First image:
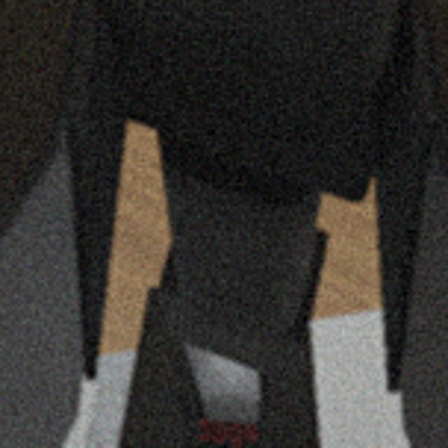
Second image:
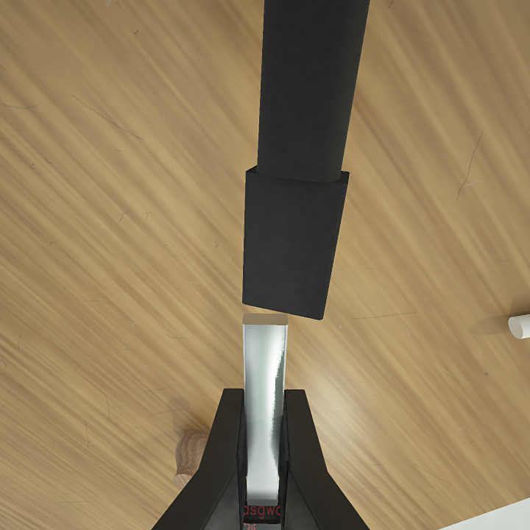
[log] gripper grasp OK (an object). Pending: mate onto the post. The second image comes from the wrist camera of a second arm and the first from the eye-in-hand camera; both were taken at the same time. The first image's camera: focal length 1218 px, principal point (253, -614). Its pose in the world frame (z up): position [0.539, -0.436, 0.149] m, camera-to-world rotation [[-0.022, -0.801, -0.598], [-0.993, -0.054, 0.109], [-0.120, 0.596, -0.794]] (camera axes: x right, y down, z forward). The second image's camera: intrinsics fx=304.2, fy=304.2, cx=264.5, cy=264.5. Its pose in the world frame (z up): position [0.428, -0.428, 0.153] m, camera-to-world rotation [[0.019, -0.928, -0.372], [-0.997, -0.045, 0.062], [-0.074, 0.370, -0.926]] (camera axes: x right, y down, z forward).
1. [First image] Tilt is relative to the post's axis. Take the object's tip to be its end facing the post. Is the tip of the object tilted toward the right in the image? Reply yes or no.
no
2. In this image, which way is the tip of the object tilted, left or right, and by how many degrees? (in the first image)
Left, 3 degrees
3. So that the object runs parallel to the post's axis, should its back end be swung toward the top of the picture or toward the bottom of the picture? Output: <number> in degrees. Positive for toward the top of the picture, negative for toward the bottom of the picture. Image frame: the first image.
1
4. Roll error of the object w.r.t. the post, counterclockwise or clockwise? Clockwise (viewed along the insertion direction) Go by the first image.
Clockwise
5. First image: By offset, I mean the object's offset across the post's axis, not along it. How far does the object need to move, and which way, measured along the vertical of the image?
2.1 mm toward the top
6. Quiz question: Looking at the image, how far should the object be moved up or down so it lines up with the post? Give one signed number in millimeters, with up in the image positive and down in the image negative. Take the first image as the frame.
+2.1 mm
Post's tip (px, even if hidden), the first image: (213, 297)
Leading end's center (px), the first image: (243, 310)
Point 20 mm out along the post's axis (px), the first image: (200, 239)
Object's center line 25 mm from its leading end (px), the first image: (245, 241)
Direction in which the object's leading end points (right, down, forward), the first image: [-0.01, 0.73, 0.68]
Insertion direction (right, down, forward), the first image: [0.03, 0.74, 0.67]
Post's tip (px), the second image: (265, 319)
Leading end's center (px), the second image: (285, 299)
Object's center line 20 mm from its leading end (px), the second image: (300, 166)
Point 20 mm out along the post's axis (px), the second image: (267, 203)
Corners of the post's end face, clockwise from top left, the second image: (243, 313), (287, 313), (288, 325), (242, 324)
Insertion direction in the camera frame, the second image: [-0.01, 0.89, 0.46]
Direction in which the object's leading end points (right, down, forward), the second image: [-0.06, 0.88, 0.47]
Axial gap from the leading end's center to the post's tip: 5.3 mm
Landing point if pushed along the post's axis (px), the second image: (284, 326)
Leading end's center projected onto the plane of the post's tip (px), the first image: (245, 324)
